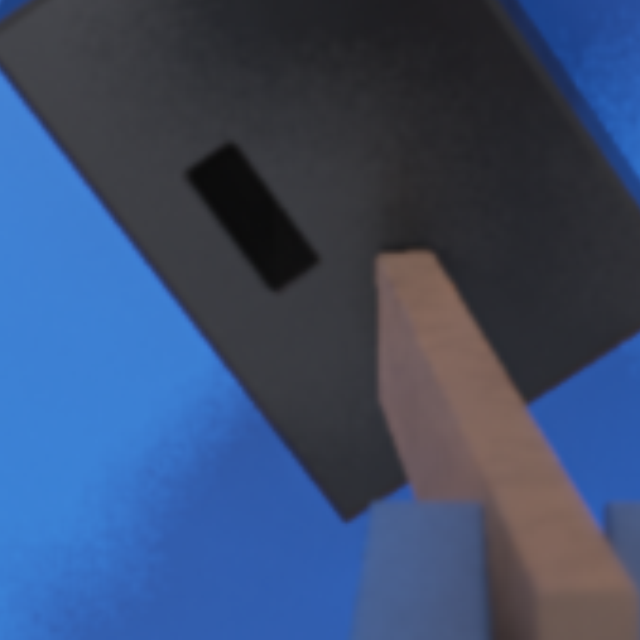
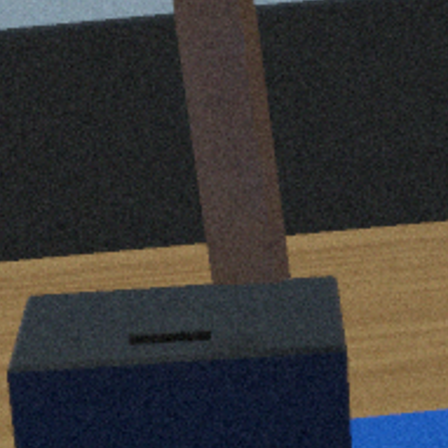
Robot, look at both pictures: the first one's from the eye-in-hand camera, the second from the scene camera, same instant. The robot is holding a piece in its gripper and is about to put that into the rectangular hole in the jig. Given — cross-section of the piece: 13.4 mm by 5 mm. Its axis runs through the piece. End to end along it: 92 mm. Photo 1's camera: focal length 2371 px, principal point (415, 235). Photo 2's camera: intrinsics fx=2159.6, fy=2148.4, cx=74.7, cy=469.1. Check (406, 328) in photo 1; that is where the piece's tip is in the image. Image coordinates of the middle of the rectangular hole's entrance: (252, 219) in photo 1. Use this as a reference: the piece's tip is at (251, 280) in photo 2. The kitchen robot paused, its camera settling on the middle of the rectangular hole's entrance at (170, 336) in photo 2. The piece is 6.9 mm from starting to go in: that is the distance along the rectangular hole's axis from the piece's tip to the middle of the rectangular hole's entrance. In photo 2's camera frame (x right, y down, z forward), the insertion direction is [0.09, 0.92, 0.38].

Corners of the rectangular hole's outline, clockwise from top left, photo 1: (182, 175), (231, 142), (321, 263), (272, 295)
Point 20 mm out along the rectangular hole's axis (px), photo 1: (247, 290)
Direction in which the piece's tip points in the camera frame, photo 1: [-0.10, -0.17, 0.98]
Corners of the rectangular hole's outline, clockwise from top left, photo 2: (130, 334), (210, 329), (210, 339), (129, 344)
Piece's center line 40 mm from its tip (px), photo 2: (219, 45)
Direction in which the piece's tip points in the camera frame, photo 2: [0.15, 0.95, 0.26]
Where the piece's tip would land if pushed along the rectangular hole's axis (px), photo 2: (253, 319)
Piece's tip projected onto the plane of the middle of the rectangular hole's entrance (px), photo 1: (403, 302)

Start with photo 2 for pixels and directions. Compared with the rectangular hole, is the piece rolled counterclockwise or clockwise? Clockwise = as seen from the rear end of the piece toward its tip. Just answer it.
Clockwise

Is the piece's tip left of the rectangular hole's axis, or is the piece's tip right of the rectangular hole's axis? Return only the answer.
Right

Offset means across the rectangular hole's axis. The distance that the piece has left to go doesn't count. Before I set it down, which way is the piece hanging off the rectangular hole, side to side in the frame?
Right

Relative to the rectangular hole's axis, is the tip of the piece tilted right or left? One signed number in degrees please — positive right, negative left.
4

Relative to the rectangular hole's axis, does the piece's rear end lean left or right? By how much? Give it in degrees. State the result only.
Left, 4°

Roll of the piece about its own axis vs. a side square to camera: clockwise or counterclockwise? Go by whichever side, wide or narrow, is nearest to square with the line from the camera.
Clockwise

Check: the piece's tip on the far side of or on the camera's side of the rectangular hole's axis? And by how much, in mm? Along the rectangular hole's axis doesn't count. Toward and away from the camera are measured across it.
Far side, 6 mm

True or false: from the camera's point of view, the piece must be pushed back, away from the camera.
False

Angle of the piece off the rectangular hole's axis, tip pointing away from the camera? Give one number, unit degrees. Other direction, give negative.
-7

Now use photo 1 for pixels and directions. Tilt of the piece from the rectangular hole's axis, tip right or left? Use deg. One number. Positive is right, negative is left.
-3

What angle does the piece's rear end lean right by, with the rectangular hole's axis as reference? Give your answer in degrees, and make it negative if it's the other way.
3
